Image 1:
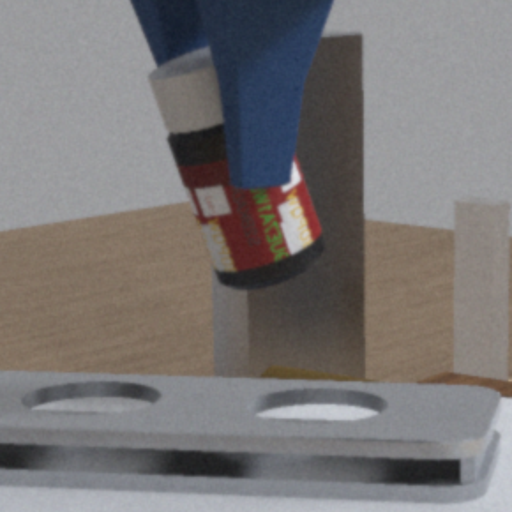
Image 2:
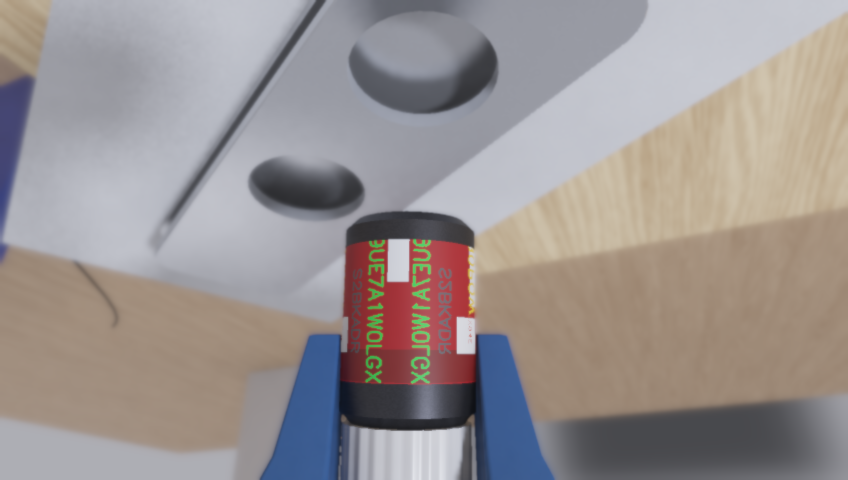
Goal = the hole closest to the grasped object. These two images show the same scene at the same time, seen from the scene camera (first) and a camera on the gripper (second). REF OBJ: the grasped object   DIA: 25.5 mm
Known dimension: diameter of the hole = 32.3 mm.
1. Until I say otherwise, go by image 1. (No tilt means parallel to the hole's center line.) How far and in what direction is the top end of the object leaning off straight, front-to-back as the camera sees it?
7.4° toward the camera

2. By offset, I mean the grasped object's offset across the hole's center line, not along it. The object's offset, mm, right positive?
-9.1 mm

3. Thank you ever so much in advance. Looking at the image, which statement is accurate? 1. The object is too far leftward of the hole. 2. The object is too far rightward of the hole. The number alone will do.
1

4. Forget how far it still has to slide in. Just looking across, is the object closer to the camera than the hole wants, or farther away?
closer

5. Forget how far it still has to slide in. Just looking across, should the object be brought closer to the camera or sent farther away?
farther away

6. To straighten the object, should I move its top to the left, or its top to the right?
Top to the right

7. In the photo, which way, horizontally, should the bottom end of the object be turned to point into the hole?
Left
